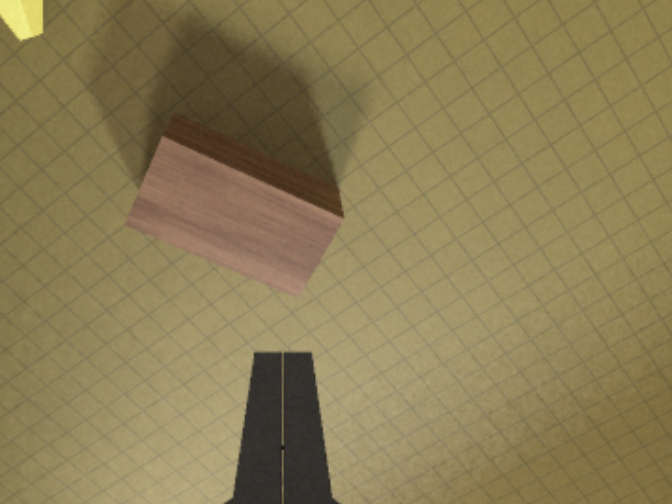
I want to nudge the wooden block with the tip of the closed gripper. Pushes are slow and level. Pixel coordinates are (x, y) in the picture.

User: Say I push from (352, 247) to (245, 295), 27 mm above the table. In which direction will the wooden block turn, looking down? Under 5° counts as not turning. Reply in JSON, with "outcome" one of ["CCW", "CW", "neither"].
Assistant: {"outcome": "CW"}
